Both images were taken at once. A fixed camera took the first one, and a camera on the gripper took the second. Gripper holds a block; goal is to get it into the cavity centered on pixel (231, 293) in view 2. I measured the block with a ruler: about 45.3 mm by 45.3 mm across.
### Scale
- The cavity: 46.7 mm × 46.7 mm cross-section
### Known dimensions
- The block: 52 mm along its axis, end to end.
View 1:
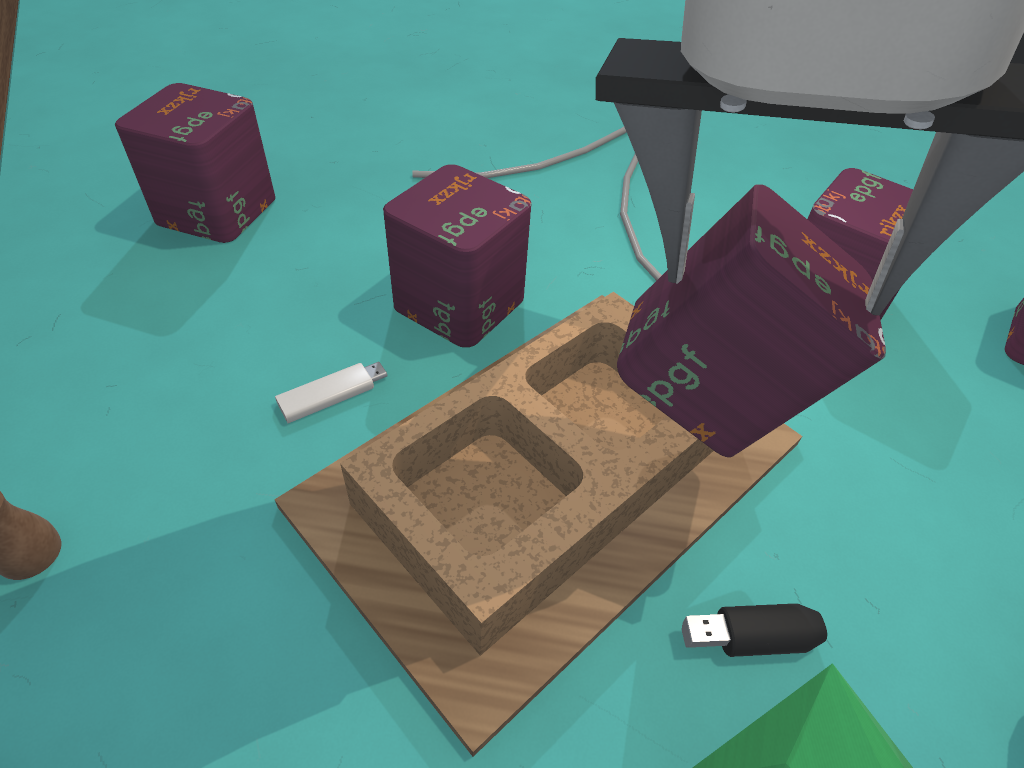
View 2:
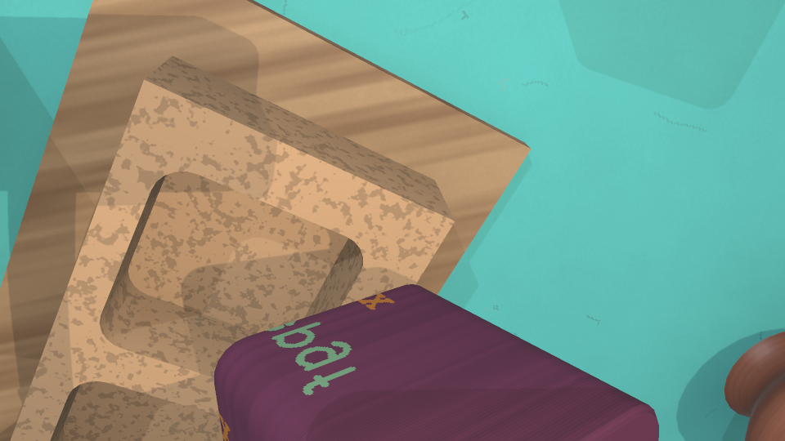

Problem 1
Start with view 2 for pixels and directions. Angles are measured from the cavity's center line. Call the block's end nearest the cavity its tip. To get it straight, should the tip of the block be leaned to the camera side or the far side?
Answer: Lean it 13° to the camera side.

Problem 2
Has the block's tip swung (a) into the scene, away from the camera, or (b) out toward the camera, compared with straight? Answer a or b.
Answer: a

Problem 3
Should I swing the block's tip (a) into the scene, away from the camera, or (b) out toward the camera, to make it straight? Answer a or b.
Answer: b

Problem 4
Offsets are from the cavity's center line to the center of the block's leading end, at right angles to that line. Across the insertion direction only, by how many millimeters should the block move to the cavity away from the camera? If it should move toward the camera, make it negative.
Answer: -9.5 mm

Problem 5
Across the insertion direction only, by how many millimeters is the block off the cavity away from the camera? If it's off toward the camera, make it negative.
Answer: +9.5 mm

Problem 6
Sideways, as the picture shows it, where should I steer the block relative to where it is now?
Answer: Further left

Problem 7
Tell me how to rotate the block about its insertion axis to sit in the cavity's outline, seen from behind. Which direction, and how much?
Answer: Clockwise, 28 degrees

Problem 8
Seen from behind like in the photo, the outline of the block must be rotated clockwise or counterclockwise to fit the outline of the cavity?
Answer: clockwise

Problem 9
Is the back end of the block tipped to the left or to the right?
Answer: right

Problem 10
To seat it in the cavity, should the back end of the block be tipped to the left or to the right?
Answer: left

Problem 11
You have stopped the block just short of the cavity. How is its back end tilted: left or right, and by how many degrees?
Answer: Right, 26°
